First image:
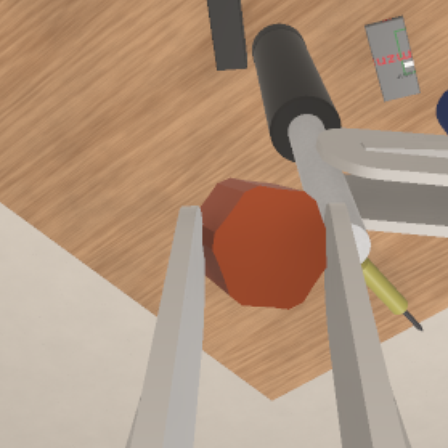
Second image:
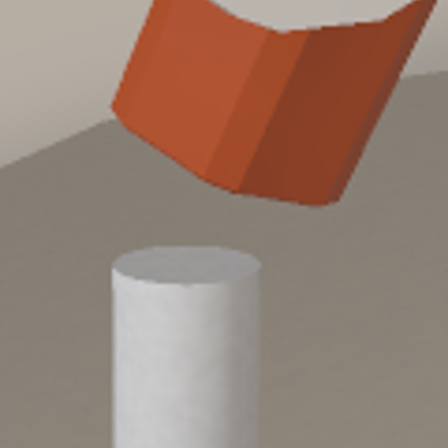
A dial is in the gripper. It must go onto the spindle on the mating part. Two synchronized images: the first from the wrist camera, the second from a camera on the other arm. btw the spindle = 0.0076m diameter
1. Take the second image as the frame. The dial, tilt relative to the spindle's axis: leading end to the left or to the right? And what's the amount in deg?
22° left

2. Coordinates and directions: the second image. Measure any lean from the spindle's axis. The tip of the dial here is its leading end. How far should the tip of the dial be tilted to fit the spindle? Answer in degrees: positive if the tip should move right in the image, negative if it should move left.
+22°

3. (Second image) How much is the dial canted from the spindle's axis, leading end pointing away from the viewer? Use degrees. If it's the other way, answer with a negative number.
11

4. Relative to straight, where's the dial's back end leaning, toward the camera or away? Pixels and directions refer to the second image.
It's leaning toward the camera.

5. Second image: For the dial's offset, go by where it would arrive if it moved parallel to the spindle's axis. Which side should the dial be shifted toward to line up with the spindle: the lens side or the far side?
the lens side
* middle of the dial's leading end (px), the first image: (242, 231)
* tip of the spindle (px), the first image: (345, 246)
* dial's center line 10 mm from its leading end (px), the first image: (264, 242)
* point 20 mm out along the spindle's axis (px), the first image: (373, 330)
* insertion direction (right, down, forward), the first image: [-0.08, -0.27, 0.96]
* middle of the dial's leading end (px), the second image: (226, 140)
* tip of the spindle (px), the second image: (186, 264)
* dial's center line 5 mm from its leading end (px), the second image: (259, 67)
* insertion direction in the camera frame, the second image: [0.00, 0.96, 0.26]
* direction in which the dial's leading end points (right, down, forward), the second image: [-0.38, 0.83, 0.41]
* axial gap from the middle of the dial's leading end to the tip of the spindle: 3 mm
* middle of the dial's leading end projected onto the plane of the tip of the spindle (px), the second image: (226, 194)
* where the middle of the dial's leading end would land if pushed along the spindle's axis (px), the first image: (241, 220)

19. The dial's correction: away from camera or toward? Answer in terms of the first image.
Away from the camera.

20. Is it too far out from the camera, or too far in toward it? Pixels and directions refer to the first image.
Too far in toward the camera, 8 mm.
